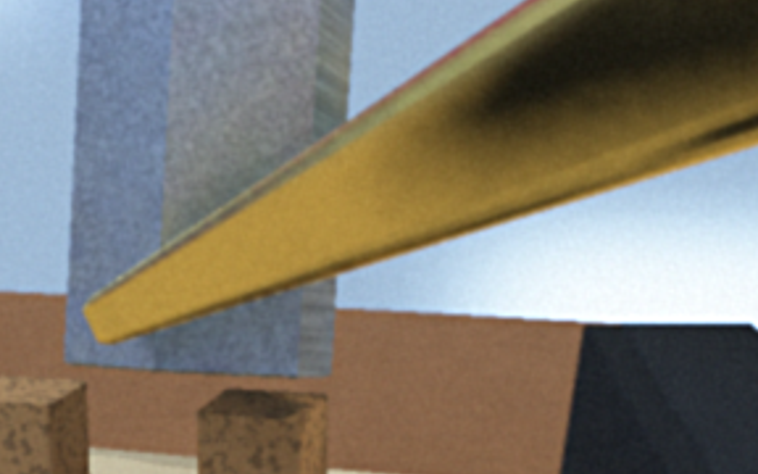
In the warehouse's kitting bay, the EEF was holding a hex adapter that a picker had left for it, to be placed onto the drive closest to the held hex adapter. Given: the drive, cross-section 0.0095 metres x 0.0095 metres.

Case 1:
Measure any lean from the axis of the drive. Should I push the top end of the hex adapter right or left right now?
Left

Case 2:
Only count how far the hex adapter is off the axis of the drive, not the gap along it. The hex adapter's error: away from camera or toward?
Toward the camera.

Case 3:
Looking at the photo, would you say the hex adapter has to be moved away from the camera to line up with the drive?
Yes

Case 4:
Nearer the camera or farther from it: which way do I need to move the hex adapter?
Farther from it.

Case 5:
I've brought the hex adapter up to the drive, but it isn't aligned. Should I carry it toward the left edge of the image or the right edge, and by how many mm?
The right edge, 5.5 mm

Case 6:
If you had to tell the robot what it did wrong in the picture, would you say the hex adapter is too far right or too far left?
I'd say it's too far left.

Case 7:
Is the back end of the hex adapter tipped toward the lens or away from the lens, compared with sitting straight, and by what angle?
Away from the lens, 12°

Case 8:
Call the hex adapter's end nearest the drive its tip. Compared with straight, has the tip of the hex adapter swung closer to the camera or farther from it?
closer
